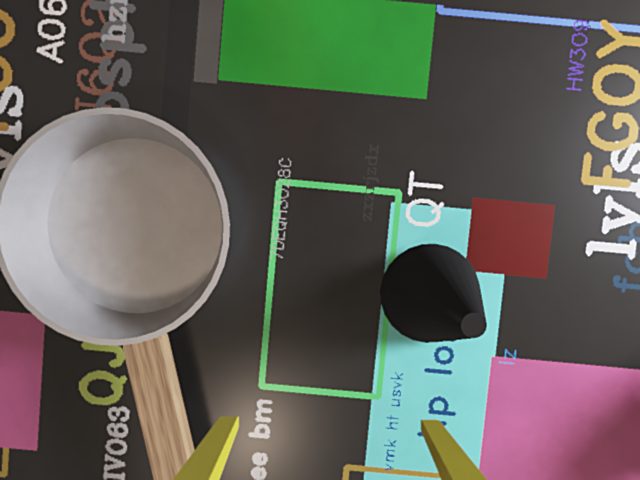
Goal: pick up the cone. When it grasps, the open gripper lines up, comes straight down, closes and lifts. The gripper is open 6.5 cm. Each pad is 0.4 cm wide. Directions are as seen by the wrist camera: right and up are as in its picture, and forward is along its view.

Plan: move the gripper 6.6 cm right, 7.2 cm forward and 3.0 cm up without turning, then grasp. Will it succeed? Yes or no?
Yes

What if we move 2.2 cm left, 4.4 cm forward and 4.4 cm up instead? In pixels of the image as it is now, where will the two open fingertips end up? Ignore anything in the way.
(206, 286) and (350, 288)

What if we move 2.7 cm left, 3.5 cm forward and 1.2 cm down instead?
(190, 418) and (340, 420)

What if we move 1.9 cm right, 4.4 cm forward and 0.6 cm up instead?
(297, 370) and (441, 372)

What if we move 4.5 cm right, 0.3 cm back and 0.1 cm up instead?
(365, 420) and (551, 423)

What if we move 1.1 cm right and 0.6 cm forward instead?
(271, 415) and (447, 417)

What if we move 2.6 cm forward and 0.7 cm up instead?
(249, 379) and (406, 381)

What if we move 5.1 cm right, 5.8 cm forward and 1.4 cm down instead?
(364, 404) and (500, 406)
